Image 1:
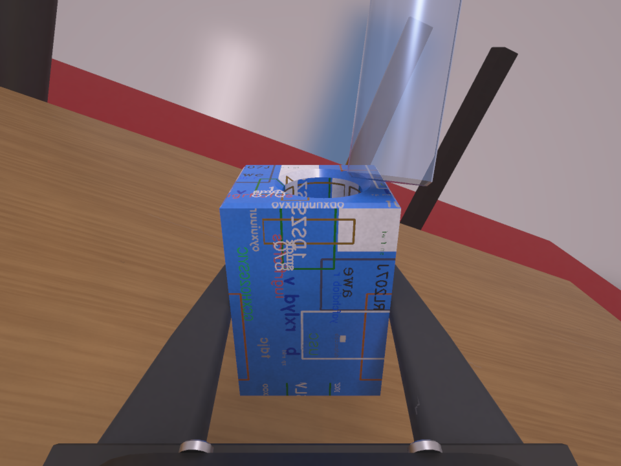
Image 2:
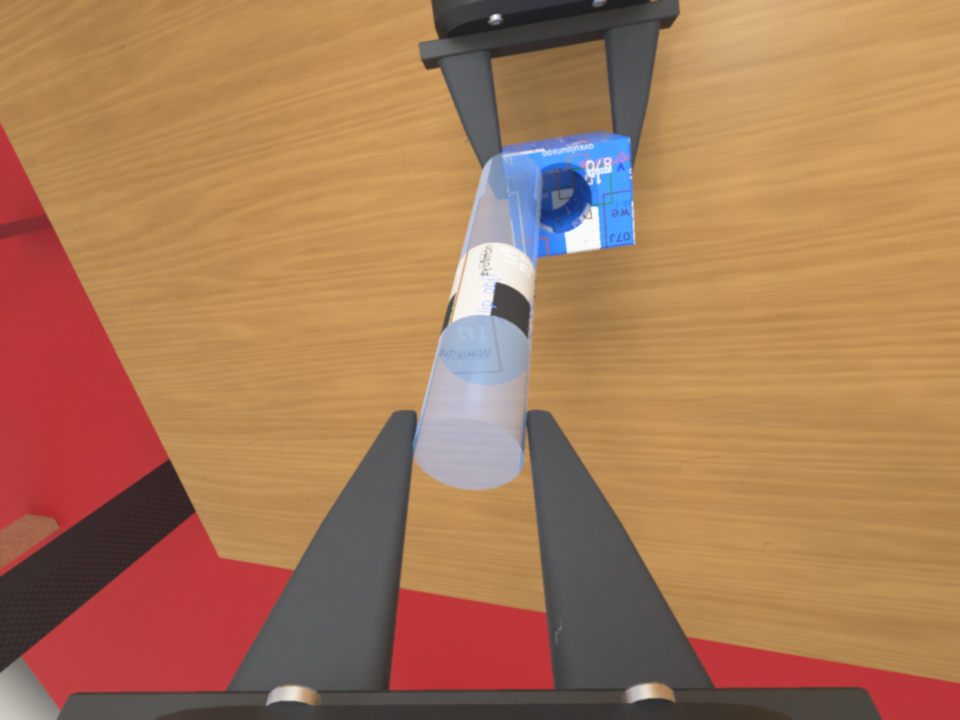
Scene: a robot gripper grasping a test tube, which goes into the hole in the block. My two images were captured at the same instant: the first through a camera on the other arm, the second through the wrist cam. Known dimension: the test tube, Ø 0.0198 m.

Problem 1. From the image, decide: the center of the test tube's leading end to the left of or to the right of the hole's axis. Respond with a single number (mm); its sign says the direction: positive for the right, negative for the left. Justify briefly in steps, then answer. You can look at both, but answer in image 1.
Tip at (387, 181), hole at (322, 181)
Gap along the axis ≈ 3.1 mm
Pushed straight in, it lands at (386, 194)
Its miss has a component of 64.8 px to the right
Scale that way ≈ 3.99 px/mm
Offset = 64.8 / 3.99 = 16.2 mm
=> 16.2

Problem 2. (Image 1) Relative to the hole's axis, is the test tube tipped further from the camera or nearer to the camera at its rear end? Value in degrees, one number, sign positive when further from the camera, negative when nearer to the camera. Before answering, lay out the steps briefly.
If it were straight, the test tube would be seen about 73° from end-on
It's seen about 91° from end-on
Its rear end leans 91 - 73 = 18° further from the camera, so its tip points nearer to the camera
=> 18

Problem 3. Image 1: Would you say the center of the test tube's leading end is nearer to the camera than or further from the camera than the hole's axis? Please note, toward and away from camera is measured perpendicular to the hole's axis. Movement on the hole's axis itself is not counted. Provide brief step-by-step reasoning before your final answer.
Tip at (387, 181), hole at (322, 181)
Gap along the axis ≈ 3.1 mm
Pushed straight in, it lands at (386, 194)
Its miss has a component of 9.8 px nearer to the camera
Scale that way ≈ 1.25 px/mm
Offset = 9.8 / 1.25 = 7.8 mm
=> Nearer

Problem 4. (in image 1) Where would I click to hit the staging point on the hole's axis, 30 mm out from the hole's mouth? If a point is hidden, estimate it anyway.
(324, 56)

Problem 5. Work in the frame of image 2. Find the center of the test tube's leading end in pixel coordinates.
(511, 180)

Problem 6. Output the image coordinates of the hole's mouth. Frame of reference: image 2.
(560, 202)

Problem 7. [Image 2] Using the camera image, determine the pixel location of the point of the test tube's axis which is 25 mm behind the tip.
(505, 217)

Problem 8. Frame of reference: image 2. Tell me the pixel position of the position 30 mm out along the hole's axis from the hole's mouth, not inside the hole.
(570, 218)

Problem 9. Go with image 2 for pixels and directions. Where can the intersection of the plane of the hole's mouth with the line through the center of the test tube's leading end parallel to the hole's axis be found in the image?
(511, 179)
